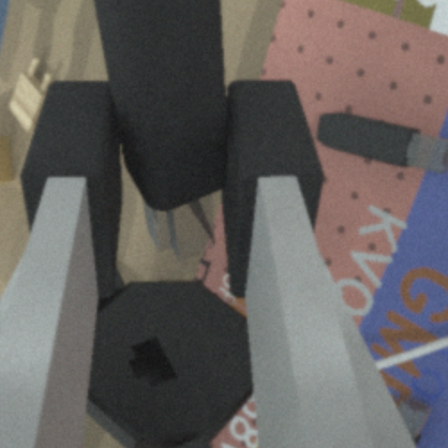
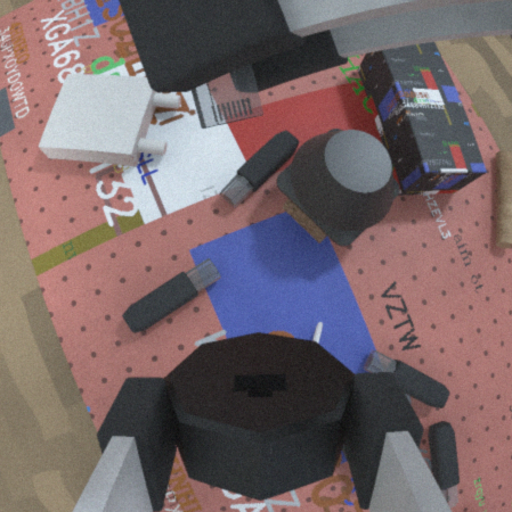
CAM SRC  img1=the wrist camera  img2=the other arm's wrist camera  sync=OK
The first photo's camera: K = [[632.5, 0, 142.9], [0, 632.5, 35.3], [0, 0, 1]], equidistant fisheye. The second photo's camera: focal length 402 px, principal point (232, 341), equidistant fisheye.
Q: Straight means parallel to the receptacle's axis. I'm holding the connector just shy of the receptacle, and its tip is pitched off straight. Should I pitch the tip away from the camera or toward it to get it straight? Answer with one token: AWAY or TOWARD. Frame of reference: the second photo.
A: TOWARD
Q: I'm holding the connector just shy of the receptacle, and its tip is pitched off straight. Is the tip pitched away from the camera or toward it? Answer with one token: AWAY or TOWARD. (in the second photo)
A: AWAY
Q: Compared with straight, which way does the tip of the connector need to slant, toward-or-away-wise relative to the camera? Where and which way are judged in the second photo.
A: Toward the camera
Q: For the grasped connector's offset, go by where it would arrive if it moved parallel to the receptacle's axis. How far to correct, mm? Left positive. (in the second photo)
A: -3.4 mm
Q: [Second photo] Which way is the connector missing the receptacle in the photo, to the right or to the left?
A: It's missing it to the left.
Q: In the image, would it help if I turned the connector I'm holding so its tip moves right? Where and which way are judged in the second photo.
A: No
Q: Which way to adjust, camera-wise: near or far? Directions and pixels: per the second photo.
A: Near.
